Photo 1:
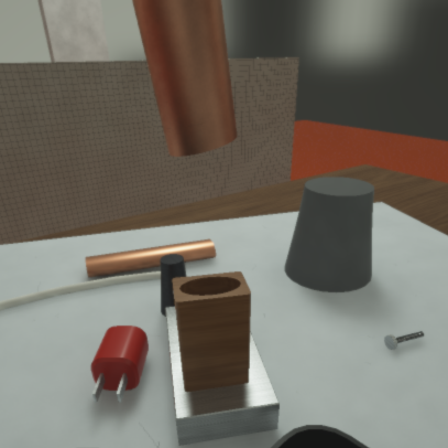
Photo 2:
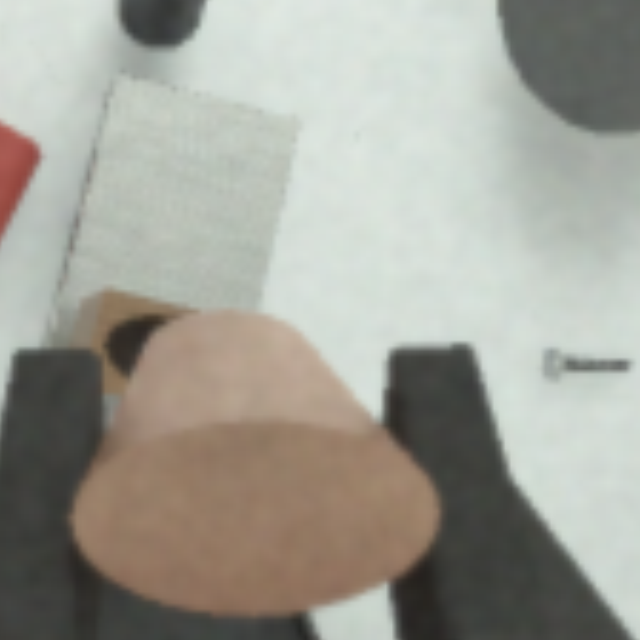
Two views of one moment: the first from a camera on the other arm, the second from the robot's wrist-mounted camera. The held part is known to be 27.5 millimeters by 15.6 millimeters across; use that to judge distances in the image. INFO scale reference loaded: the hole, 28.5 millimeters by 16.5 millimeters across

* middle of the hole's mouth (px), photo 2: [170, 355]
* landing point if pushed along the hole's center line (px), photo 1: [209, 285]
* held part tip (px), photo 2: [227, 356]
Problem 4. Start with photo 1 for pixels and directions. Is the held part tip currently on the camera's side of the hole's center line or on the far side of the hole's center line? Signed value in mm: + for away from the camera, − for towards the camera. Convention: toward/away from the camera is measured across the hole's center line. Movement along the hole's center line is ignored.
0.2
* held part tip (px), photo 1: [203, 144]
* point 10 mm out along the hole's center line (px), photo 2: [178, 356]
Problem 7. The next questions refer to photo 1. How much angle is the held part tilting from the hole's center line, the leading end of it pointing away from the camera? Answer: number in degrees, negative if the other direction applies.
9
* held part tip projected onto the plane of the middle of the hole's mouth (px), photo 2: [169, 354]
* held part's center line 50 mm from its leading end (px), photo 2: [235, 399]
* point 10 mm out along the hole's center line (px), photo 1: [209, 266]
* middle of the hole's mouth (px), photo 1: [210, 285]
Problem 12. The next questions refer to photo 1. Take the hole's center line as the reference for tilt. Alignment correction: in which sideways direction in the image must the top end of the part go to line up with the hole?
Right
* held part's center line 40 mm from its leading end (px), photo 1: [180, 13]
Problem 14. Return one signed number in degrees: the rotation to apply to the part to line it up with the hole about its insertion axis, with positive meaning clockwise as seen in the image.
14
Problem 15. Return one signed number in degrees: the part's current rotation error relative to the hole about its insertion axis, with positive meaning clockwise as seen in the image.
-14
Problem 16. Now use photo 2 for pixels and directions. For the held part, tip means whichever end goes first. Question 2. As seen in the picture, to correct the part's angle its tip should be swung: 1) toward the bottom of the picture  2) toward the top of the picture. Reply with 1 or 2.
1
